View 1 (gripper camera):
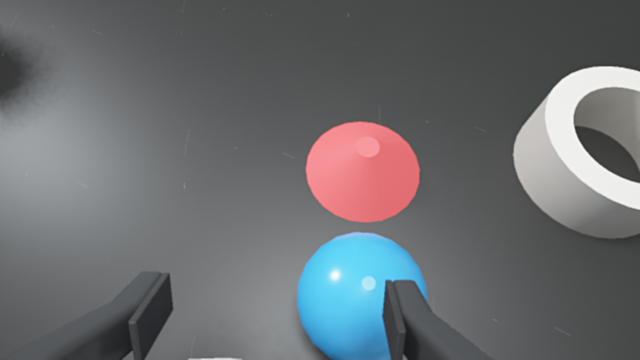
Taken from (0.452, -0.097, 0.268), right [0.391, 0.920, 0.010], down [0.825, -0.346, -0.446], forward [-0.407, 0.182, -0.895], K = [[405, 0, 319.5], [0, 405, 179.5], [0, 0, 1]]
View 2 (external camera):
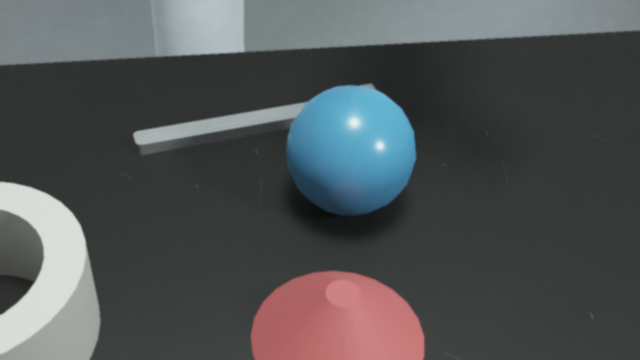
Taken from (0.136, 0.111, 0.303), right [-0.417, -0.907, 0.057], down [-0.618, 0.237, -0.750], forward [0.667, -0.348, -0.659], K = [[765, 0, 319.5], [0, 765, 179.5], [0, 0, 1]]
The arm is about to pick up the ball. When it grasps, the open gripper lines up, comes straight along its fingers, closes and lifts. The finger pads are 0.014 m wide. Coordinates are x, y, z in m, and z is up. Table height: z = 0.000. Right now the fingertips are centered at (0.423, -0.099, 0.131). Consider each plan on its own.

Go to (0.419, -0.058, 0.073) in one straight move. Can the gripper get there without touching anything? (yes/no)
yes

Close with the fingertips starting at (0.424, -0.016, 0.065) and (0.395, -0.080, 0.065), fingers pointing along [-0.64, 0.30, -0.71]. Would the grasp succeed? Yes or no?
No
